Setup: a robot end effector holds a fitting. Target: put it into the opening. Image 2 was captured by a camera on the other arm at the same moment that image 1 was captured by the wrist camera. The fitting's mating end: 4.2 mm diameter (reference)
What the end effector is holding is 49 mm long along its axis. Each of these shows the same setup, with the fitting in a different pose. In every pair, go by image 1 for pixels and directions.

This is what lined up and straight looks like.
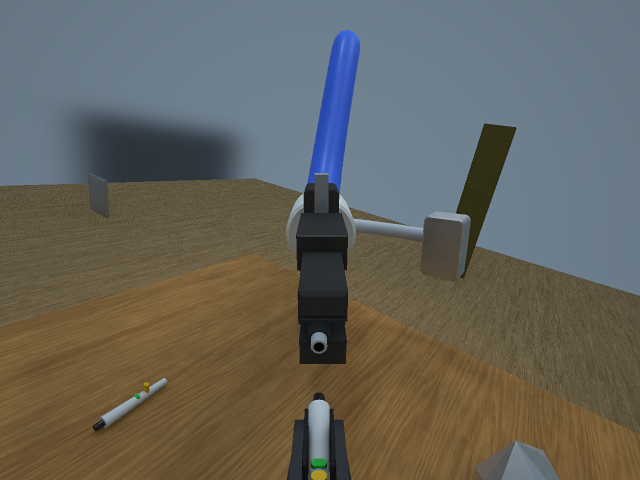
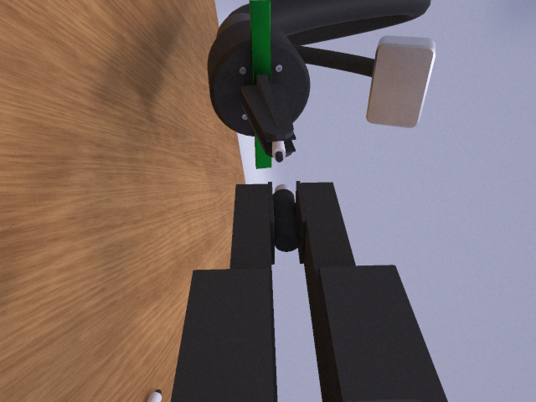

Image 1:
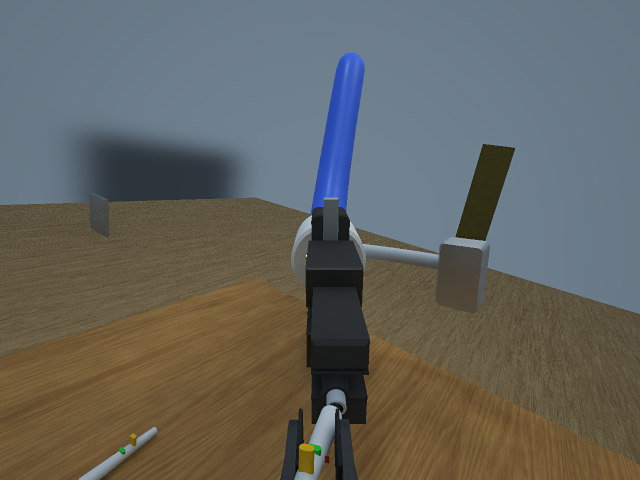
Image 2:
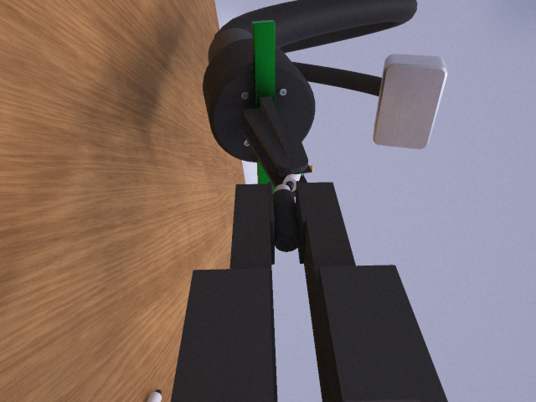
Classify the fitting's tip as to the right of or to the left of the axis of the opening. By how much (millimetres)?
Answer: left, 0.8 mm
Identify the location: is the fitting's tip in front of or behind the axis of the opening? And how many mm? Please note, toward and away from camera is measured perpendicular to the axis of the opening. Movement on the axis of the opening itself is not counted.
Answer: in front, 3.1 mm
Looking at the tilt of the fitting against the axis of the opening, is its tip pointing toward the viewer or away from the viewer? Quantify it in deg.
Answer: away, 14°
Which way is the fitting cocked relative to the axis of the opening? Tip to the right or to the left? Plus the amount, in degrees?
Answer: right, 14°
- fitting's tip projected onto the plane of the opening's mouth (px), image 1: (334, 402)
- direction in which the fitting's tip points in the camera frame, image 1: [0.26, -0.04, 0.96]

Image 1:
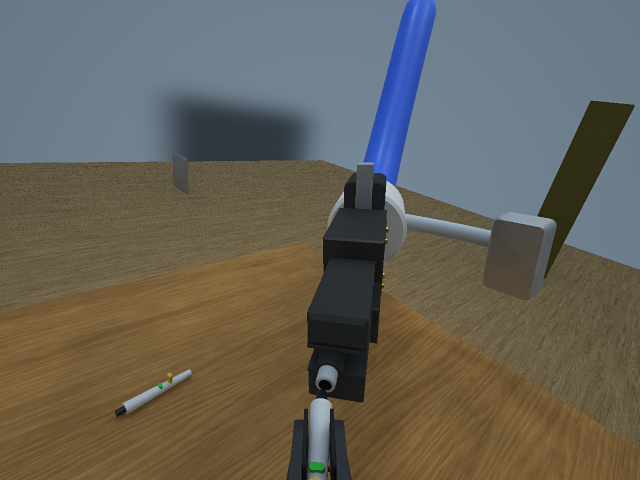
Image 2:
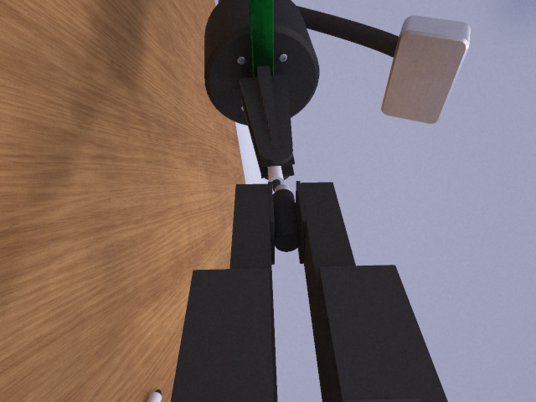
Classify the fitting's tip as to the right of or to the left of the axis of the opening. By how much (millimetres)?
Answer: left, 0.4 mm
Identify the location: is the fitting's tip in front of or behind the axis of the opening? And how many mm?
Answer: behind, 2.4 mm
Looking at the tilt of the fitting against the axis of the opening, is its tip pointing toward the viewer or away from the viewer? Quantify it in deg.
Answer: toward, 1°
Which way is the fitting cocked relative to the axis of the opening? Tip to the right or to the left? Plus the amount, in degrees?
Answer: left, 9°
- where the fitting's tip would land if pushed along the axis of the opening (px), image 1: (322, 389)
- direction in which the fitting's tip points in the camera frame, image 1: [0.06, -0.42, 0.91]

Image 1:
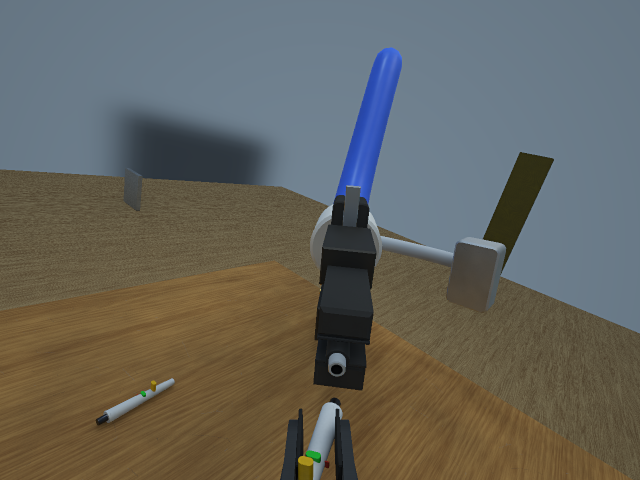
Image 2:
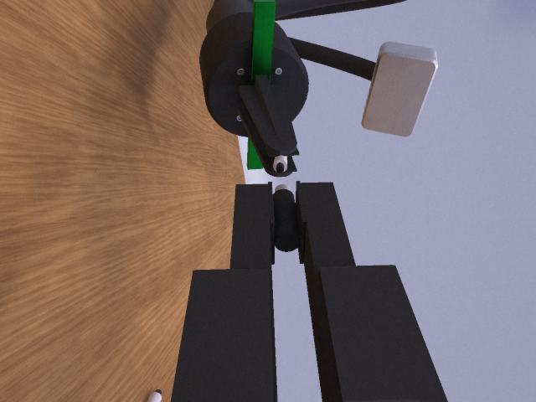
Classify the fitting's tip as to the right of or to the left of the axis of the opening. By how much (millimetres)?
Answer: right, 0.2 mm
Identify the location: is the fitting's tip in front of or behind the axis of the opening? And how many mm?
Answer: behind, 0.2 mm
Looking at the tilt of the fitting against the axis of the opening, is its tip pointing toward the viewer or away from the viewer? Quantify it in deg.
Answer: away, 5°
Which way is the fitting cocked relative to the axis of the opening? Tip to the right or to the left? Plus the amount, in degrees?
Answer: right, 11°
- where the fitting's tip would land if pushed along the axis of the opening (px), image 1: (337, 370)
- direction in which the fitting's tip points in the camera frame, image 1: [0.28, -0.18, 0.94]

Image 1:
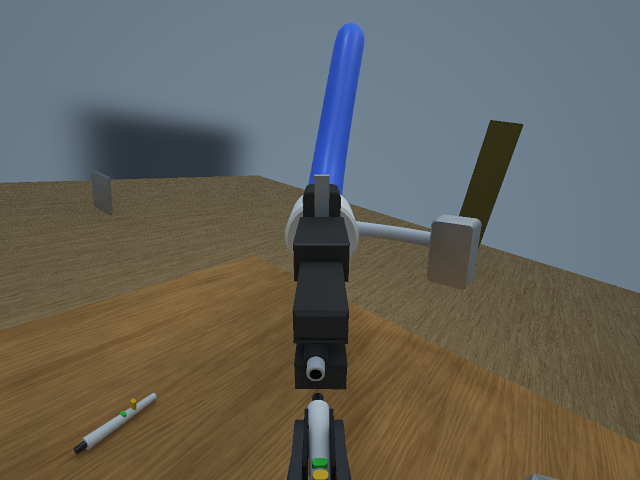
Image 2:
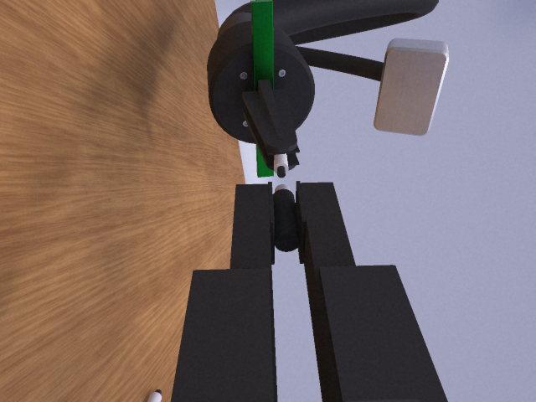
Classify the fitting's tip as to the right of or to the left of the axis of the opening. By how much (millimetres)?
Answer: right, 1.0 mm
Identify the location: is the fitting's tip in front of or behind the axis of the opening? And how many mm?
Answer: in front, 0.2 mm
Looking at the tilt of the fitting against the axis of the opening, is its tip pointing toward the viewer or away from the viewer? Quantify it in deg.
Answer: away, 1°
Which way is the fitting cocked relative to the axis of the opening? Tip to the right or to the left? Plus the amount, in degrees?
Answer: left, 2°
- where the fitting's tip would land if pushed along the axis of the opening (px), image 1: (318, 374)
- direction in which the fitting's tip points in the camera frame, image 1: [-0.02, -0.32, 0.95]

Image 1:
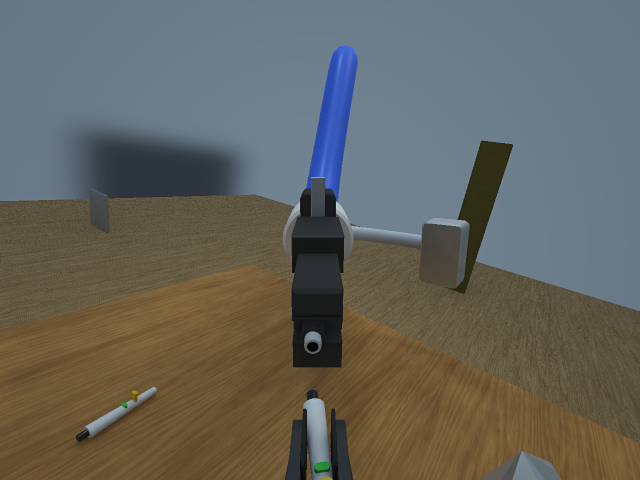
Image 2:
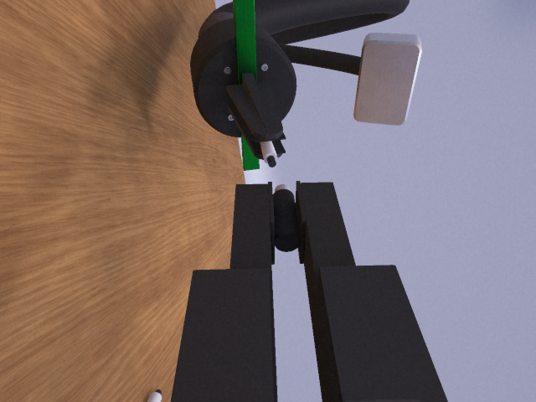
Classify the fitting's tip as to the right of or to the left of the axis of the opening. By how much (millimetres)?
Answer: right, 0.3 mm
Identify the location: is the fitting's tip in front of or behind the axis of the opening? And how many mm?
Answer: behind, 3.9 mm
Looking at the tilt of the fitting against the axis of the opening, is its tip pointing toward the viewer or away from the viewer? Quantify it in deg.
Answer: toward, 9°
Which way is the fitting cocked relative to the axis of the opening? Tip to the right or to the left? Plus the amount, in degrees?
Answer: left, 7°
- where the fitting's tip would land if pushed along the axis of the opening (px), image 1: (313, 354)
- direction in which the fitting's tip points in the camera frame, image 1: [-0.12, -0.42, 0.90]
